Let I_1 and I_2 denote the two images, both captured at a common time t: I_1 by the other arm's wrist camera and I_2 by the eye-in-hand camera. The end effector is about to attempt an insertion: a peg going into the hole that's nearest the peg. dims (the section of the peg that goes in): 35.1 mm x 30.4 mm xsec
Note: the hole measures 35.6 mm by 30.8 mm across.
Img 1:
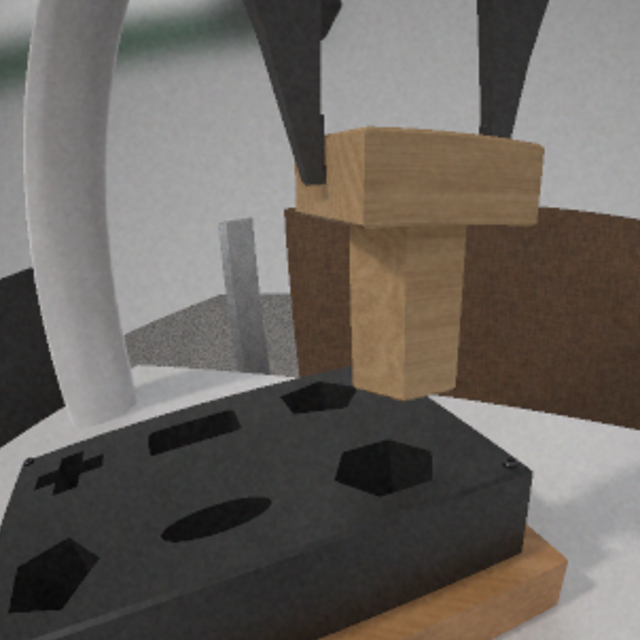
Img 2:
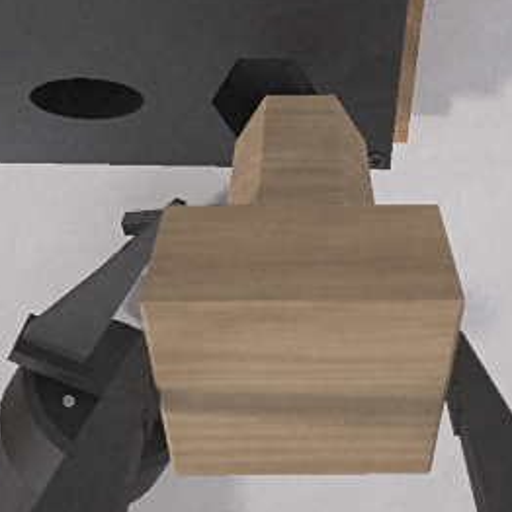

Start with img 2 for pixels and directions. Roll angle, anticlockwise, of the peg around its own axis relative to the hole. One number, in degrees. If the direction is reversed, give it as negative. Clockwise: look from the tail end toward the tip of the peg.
1
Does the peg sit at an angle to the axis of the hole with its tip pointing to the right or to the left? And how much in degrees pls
0°
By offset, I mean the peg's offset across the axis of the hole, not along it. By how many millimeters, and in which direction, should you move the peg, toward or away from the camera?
4 mm away from the camera
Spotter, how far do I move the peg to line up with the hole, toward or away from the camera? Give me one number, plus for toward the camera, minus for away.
-4 mm
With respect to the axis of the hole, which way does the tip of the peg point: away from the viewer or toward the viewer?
toward
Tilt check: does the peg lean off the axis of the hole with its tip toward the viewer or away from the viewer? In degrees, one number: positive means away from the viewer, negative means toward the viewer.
-4
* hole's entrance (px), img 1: (384, 465)
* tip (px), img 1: (404, 378)
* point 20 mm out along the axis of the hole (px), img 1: (381, 409)
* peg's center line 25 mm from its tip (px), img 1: (406, 301)
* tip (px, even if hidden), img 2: (300, 139)
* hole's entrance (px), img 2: (267, 102)
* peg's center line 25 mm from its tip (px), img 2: (301, 202)
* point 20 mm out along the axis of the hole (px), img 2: (263, 137)
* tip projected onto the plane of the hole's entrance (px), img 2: (300, 91)
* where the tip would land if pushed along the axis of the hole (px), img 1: (406, 451)
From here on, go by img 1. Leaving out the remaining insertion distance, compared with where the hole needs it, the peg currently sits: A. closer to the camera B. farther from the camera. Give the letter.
B
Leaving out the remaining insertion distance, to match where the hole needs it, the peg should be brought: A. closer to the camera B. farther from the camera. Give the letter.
A
